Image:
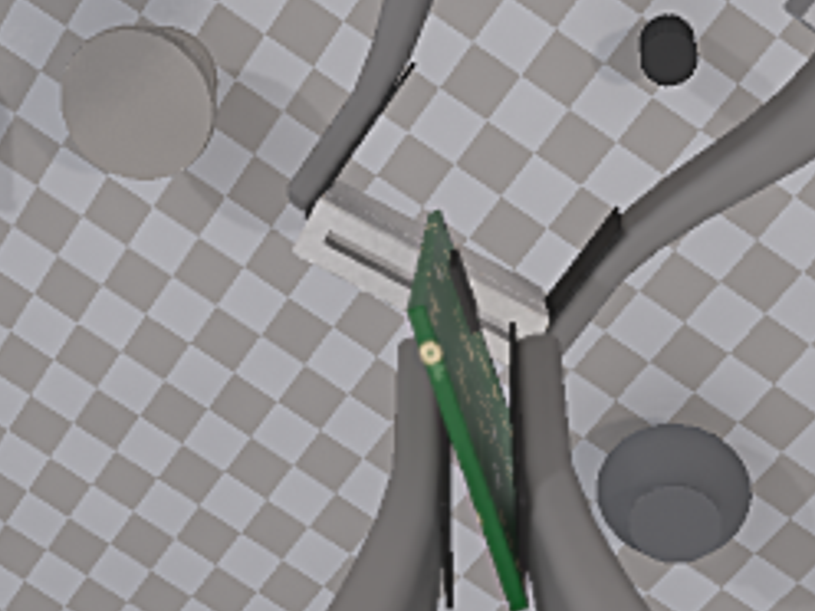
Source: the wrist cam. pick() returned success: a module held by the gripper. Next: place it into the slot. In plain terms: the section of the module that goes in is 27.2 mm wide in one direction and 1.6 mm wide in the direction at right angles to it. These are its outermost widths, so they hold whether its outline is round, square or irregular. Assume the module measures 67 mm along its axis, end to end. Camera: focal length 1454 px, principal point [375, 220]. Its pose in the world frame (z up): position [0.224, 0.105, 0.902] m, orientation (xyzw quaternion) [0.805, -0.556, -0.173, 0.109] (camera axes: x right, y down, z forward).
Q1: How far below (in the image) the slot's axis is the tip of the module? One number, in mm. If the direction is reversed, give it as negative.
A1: 2.7
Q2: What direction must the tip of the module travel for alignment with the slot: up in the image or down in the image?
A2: up
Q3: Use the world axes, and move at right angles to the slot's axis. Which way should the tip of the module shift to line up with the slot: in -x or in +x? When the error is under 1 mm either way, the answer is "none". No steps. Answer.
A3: none
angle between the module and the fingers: 28 deg
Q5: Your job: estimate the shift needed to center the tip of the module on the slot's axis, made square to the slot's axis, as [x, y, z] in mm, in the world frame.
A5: [0.3, 6.8, -0.1]
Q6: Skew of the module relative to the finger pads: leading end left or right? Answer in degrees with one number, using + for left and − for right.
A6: 0
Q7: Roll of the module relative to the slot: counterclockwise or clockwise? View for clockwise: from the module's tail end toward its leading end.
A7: clockwise
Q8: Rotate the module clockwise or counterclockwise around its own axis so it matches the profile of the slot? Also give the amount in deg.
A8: 43 deg counterclockwise
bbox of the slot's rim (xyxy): [322, 229, 518, 343]
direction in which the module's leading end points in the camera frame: [0.06, -0.13, 0.99]
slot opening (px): [420, 286]
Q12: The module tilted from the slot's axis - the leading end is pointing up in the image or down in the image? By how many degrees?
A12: 0 deg
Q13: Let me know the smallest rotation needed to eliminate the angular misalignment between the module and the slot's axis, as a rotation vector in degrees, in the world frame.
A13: [0, -1, 0]
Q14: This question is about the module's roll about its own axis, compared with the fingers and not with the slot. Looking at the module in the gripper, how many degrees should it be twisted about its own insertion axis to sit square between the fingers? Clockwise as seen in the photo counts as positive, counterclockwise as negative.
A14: 17°
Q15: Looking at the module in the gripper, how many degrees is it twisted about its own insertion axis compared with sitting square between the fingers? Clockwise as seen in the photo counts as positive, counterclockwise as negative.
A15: -17°
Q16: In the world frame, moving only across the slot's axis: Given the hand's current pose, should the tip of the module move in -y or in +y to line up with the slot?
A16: +y
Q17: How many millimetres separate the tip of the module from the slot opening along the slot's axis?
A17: Hard to tell when looking along the axis: about 0 to 9 mm. A side view would settle it.
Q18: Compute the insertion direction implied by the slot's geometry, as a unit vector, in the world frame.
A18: [-0.26, 0.00, -0.97]
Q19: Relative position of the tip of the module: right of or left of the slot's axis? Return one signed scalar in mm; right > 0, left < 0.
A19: 6.3
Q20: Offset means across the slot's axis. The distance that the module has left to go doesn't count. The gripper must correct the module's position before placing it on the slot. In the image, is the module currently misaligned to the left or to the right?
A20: To the right
